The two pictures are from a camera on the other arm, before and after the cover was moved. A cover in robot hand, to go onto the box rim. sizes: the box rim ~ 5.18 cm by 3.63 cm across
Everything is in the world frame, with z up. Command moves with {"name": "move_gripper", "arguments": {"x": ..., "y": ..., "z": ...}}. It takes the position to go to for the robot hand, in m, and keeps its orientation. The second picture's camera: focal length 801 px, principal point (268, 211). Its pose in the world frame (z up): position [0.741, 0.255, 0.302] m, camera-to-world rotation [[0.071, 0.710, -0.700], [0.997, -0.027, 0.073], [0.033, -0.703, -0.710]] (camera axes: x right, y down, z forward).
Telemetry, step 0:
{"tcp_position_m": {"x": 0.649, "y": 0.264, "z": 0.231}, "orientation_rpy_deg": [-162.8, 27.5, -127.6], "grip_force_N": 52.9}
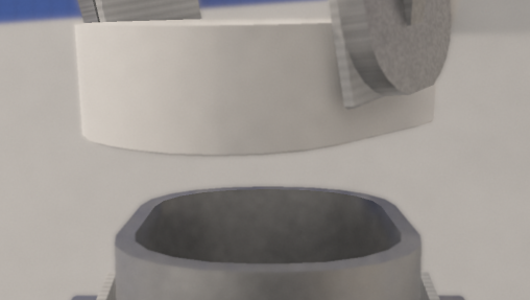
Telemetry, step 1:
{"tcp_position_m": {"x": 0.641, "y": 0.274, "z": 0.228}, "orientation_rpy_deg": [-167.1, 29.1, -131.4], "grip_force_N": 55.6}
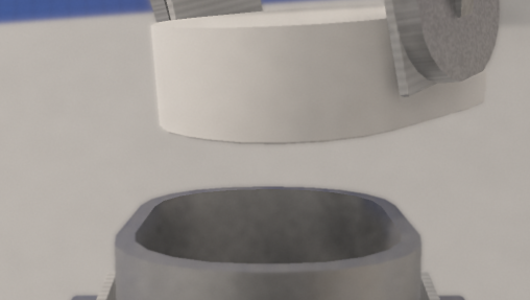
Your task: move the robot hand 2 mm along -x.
{"name": "move_gripper", "arguments": {"x": 0.639, "y": 0.274, "z": 0.228}}
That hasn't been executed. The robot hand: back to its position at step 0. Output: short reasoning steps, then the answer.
Now at {"x": 0.641, "y": 0.274, "z": 0.228}
Move by {"x": 0.008, "y": -0.010, "z": 0.003}
x: 0.641 + 0.008 = 0.649
y: 0.274 - 0.010 = 0.264
z: 0.228 + 0.003 = 0.231
So: {"name": "move_gripper", "arguments": {"x": 0.649, "y": 0.264, "z": 0.231}}
